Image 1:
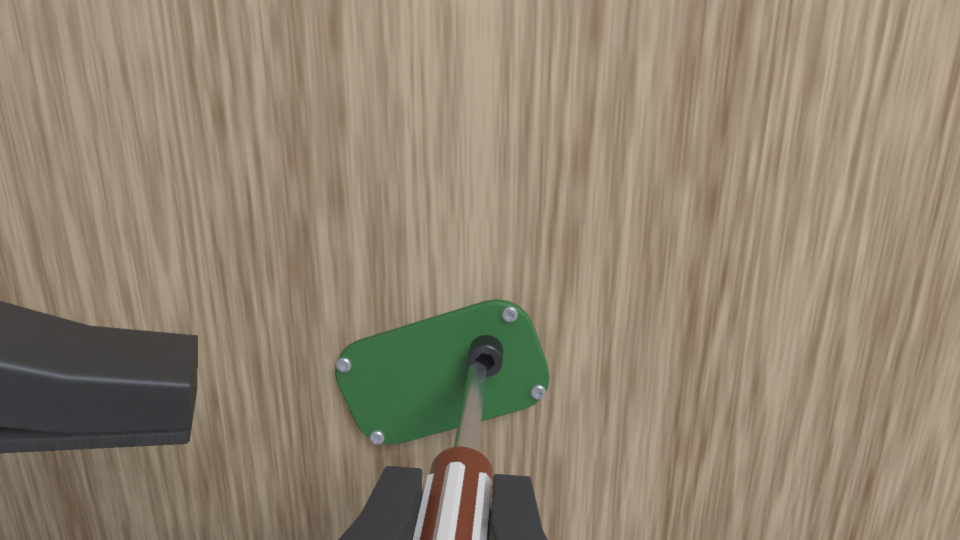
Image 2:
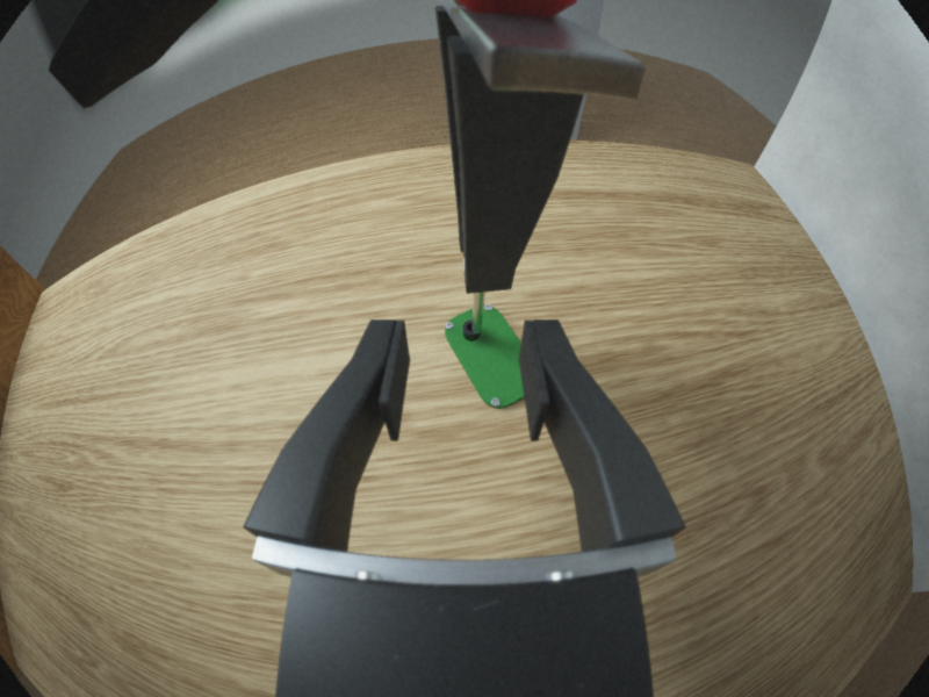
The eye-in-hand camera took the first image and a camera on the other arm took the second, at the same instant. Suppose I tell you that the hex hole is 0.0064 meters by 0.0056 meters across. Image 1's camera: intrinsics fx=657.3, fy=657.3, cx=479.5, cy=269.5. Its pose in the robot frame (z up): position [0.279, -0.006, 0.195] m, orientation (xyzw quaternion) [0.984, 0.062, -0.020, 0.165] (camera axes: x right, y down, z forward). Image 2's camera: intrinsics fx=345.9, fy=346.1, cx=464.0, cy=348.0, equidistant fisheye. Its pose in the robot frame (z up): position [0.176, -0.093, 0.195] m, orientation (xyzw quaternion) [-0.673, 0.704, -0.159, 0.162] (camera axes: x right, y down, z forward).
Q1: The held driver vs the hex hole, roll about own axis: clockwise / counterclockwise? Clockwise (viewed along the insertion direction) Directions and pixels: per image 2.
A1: clockwise
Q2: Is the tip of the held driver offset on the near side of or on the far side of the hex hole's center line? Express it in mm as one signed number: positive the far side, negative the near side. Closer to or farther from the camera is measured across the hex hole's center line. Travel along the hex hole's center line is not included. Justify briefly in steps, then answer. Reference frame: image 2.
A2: Image 2: tip at [476, 329], hex hole at [471, 327]
Image 1: tip at [477, 369], hex hole at [485, 361]
Let g be the gap along the axis, d the offset away from image 2's camera, and s the offset to the right in image 2
s ≈ 3.1 mm
In image 2 it looks -1.5 mm out along the axis: 0.5 g + 0.87 d - 0.01 s = -1.5
In image 1 it looks -2.0 mm across the axis (right is positive): 1.0 d - 0.09 s = -2.0
Solving: g = 0.1 mm, d = -1.7 mm
Final answer: -1.7
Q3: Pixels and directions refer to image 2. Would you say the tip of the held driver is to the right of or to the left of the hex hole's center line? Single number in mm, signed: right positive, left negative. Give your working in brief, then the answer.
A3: Tip at [476, 329], hex hole at [471, 327]
Gap along the axis ≈ 0.2 mm
Pushed straight in, it lands at [476, 329]
Its miss has a component of 5.1 px right
Scale that way ≈ 1.65 px/mm
Offset = 5.1 / 1.65 = 3.1 mm
Final answer: +3.1
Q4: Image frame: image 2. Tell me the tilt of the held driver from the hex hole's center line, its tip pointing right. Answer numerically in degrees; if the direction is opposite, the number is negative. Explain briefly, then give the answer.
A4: Tip at [476, 329]
30 mm back along its center line: [478, 302]
If it were straight, that would be at [477, 301]
The difference has a component of 1.2 px right
At about 1.89 px/mm, that's 1.2 / 1.89 = 0.6 mm
Its rear end leans asin(0.6 / 30) = 1° that way, so its tip points left
Final answer: -1
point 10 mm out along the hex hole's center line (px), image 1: [483, 377]
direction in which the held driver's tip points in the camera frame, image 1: [0.07, -0.34, 0.94]
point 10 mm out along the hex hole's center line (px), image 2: [471, 318]
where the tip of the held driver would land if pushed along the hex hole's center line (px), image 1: [477, 369]
